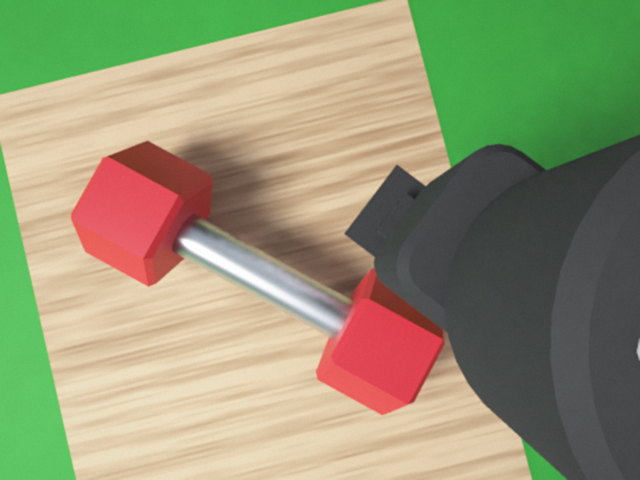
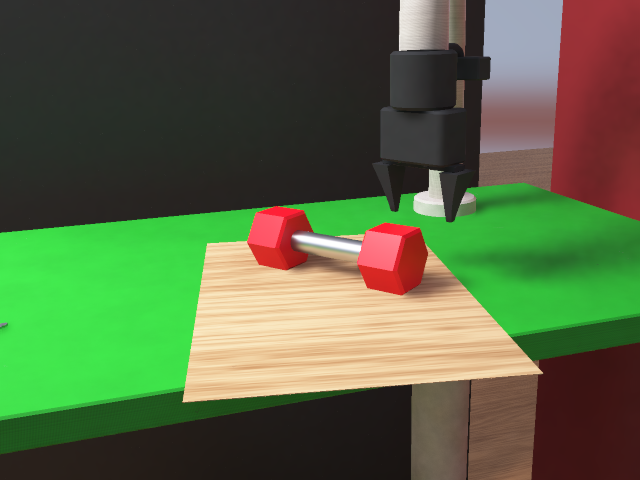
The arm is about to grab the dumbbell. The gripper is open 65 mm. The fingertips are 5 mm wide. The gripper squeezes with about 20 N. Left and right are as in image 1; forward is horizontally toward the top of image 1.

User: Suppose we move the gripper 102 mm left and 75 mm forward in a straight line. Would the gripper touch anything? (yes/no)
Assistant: no
